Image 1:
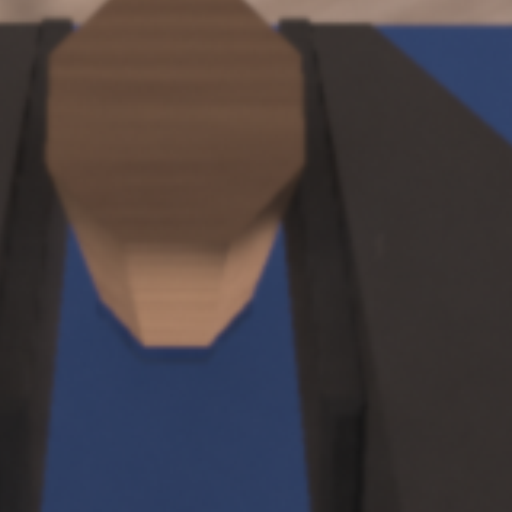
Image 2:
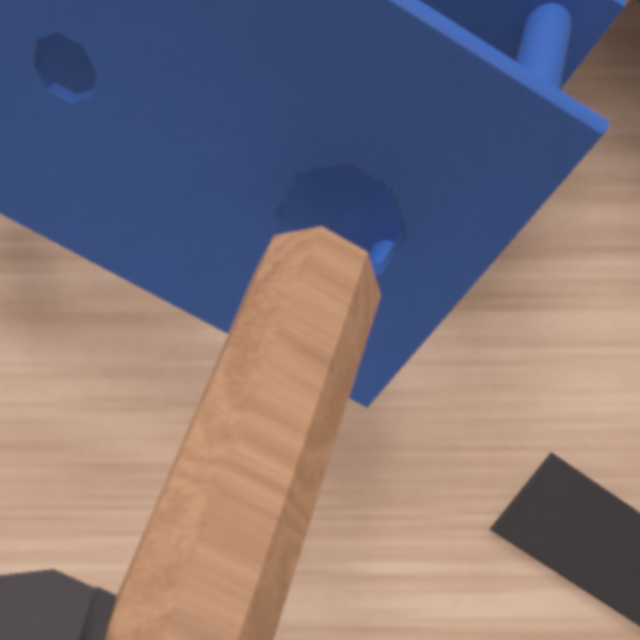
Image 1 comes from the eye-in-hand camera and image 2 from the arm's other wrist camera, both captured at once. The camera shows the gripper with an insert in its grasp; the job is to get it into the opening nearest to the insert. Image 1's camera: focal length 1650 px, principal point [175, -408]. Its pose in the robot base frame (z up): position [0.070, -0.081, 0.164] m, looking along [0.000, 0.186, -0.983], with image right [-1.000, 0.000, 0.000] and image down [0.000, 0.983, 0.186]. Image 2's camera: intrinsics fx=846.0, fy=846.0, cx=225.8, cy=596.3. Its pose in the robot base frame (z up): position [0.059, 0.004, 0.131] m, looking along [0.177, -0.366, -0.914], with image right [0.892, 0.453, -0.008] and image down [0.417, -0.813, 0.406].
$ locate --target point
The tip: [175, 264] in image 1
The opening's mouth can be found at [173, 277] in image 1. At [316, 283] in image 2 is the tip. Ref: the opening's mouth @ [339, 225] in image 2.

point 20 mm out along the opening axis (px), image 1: [173, 250]
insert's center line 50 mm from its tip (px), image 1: [175, 168]
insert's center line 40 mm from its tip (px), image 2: [203, 591]
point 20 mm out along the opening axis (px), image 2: [294, 347]
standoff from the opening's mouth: 10.1 mm
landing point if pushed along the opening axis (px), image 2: [338, 225]
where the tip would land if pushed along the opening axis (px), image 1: [175, 277]
